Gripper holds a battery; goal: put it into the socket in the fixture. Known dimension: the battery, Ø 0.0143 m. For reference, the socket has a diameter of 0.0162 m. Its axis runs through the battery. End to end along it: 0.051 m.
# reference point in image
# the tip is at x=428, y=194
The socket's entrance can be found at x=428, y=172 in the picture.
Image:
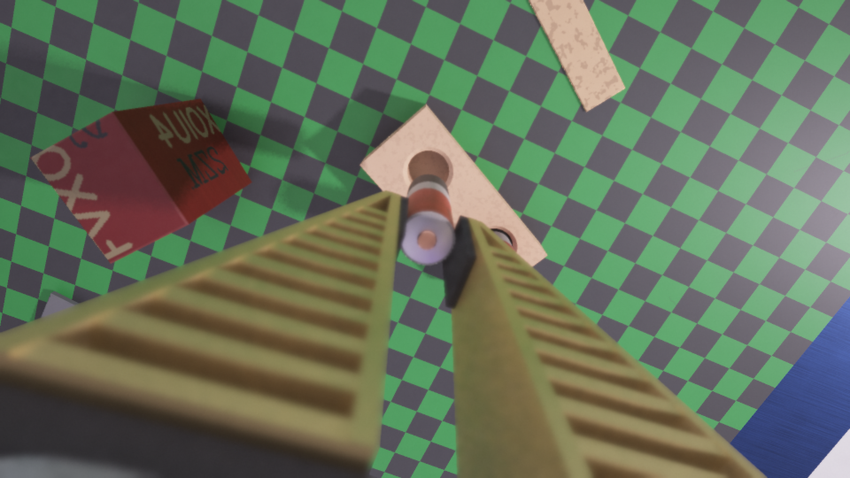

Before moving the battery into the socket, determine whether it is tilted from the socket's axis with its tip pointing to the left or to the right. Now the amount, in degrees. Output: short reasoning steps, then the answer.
Tip at x=428, y=194
50 mm back along its center line: x=427, y=239
If it were straight, that would be at x=428, y=243
The difference has a component of 1.4 px to the left
At about 3.98 px/mm, that's 1.4 / 3.98 = 0.4 mm
Its rear end leans asin(0.4 / 50) = 0° that way
Answer: 0 deg

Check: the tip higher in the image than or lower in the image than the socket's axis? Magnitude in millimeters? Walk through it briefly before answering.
Tip at x=428, y=194, socket at x=428, y=172
Gap along the axis ≈ 19.6 mm
Pushed straight in, it lands at x=428, y=181
Its miss has a component of 9.5 px toward the bottom of the picture
Scale that way ≈ 2.57 px/mm
Offset = 9.5 / 2.57 = 3.7 mm
Answer: 3.7 mm lower

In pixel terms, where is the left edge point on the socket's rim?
x=407, y=172

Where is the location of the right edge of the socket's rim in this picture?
x=449, y=172
